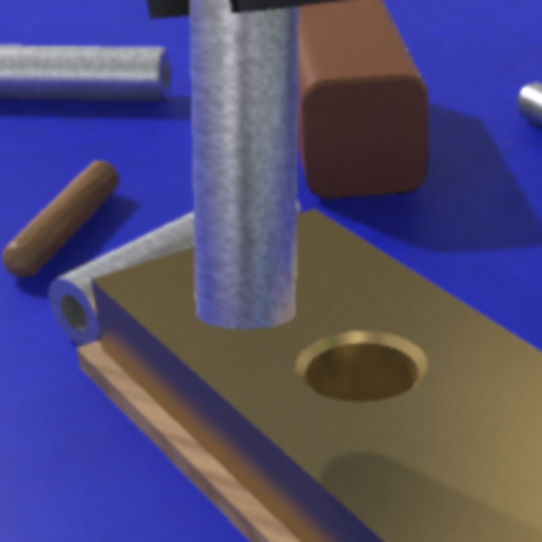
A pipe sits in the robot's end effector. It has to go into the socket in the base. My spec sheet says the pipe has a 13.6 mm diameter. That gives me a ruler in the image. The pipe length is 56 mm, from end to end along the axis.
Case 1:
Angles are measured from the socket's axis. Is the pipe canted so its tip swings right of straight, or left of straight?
Left

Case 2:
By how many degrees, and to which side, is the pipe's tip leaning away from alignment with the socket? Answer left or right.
4 degrees, left

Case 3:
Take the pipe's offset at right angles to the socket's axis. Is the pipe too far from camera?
No

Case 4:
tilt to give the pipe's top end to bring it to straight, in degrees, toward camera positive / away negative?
+12°

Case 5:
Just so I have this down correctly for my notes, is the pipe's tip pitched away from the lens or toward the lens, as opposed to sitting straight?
Toward
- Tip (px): (245, 313)
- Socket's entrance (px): (361, 364)
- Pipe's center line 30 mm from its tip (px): (244, 88)
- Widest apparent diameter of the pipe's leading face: 99 px
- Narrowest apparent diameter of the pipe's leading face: 30 px
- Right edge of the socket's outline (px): (418, 362)
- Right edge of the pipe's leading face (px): (295, 313)
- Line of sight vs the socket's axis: 58°
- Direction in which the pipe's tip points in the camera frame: [-0.03, 0.92, 0.40]
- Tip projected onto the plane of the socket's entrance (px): (254, 413)
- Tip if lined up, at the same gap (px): (359, 267)
